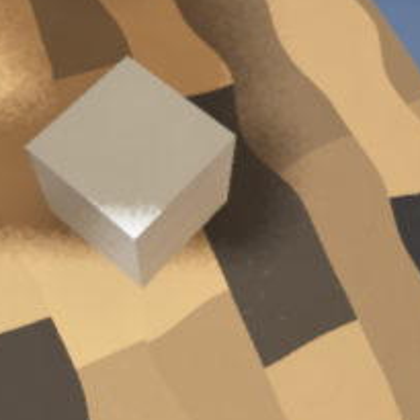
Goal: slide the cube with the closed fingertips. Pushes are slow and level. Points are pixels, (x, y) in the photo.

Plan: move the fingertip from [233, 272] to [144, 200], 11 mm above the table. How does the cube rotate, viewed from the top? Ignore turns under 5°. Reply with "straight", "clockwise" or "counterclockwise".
straight
